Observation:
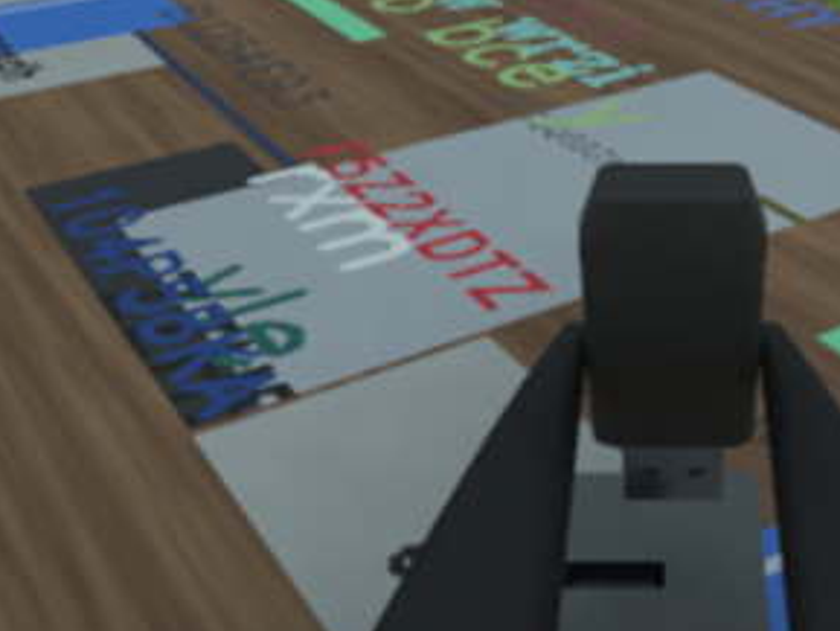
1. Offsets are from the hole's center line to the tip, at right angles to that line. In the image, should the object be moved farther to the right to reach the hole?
No
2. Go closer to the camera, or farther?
Closer.
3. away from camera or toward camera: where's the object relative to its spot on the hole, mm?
away from camera, 7 mm
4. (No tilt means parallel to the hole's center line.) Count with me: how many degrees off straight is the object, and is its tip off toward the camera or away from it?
15.7 degrees, away from the camera.
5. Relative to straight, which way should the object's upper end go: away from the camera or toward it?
Its upper end should go away from the camera.
